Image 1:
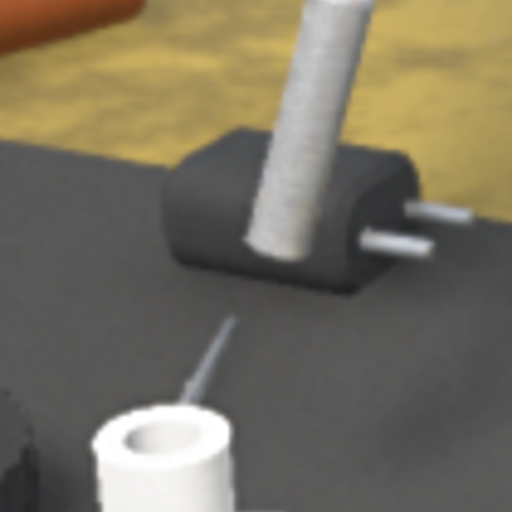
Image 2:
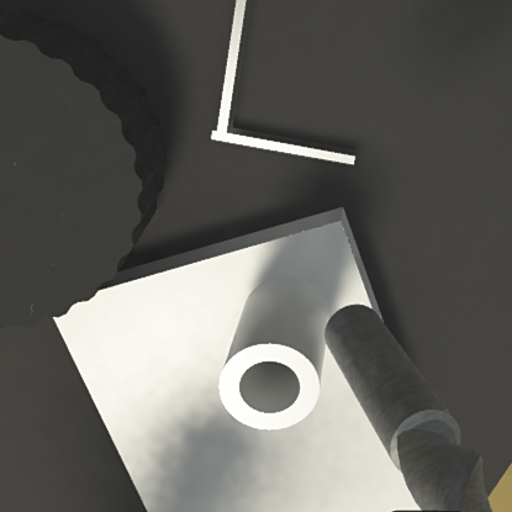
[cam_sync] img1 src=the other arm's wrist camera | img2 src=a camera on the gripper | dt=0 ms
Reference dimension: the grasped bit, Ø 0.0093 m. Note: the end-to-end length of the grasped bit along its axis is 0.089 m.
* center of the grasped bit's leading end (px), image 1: [276, 251]
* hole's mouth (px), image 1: [162, 437]
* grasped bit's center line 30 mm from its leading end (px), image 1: [326, 59]
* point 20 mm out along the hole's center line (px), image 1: [151, 307]
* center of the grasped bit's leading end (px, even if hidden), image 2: [352, 329]
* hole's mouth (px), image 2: [269, 387]
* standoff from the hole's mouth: 19 mm
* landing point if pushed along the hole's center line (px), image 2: [357, 280]
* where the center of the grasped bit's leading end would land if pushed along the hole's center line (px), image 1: [283, 364]

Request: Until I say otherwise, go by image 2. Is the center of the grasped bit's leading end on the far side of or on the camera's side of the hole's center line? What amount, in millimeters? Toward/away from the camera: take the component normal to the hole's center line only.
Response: camera's side, 24 mm

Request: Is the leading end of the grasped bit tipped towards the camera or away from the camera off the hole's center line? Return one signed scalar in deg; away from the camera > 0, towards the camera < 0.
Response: 8

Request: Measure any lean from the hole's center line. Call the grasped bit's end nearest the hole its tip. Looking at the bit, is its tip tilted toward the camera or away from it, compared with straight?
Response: away

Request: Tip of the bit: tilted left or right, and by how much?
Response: Left by 15°

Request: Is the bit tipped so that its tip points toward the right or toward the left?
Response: Its tip points toward the left.

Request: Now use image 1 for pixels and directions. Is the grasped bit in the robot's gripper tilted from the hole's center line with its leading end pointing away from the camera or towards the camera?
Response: towards

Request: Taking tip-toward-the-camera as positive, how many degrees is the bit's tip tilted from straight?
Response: 4 degrees
